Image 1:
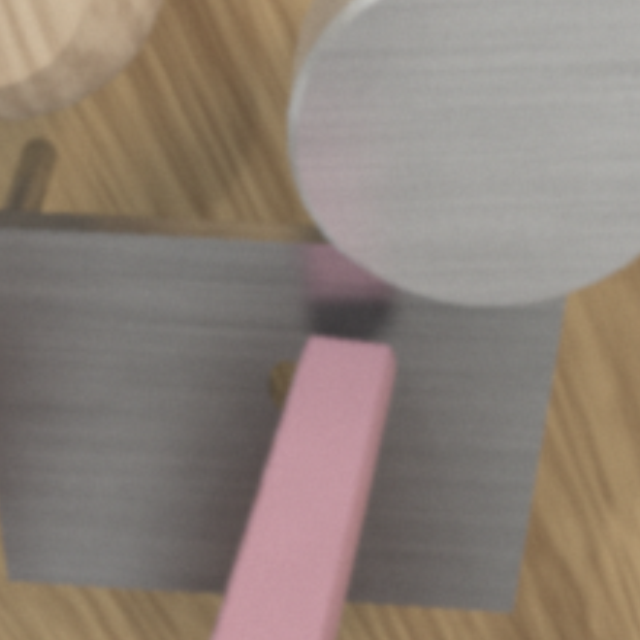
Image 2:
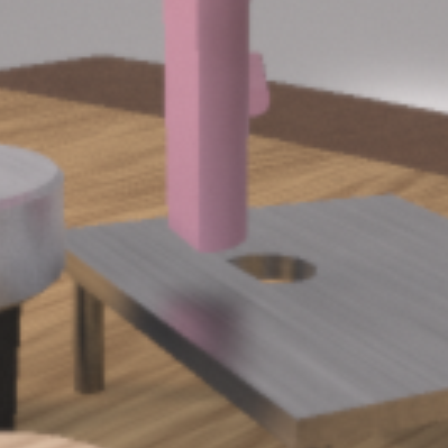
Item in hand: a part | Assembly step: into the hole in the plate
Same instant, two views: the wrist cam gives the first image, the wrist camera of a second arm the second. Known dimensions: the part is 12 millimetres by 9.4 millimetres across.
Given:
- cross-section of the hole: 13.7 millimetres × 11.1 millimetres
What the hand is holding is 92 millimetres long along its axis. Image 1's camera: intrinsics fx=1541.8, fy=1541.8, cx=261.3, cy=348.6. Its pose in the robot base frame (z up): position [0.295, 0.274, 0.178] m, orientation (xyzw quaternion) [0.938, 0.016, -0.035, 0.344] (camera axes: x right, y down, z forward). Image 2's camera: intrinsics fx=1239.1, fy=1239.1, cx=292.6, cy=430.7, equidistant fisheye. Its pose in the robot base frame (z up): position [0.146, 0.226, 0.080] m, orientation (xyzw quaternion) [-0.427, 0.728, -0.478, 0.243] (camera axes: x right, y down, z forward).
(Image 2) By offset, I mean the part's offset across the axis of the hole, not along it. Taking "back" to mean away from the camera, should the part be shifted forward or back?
back
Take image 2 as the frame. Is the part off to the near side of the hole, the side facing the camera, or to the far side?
near
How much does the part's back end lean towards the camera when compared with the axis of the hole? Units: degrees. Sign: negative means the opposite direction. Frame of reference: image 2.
9
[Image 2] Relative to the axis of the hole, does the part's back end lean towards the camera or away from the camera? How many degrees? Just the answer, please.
9 deg towards
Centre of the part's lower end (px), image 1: (348, 363)
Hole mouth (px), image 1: (319, 387)
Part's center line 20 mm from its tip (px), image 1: (322, 459)
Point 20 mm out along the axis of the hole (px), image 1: (311, 495)
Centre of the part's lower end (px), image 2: (205, 233)
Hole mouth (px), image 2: (270, 268)
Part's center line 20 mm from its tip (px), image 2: (204, 100)
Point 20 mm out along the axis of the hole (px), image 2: (277, 132)
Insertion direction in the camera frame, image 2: [-0.06, 0.90, 0.43]
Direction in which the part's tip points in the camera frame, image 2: [-0.03, 0.82, 0.57]
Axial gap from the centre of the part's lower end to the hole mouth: 5.1 mm
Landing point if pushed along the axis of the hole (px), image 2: (203, 267)
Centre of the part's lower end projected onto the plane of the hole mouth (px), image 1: (350, 338)
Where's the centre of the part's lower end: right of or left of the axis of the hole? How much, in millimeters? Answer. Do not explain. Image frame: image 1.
3.6 mm right
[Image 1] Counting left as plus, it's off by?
-3.6 mm
